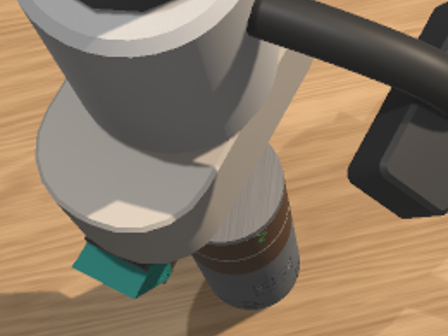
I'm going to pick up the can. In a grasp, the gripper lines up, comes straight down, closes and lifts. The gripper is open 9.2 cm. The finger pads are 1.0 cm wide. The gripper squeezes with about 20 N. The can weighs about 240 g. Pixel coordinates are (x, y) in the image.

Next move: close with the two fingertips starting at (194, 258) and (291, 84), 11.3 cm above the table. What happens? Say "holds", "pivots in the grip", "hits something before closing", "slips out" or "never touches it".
holds
